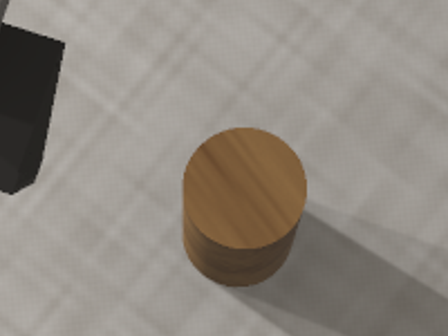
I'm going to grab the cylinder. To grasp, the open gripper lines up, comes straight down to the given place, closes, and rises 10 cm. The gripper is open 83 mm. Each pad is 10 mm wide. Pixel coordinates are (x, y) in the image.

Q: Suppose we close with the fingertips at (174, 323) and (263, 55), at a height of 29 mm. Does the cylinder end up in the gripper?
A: Yes.
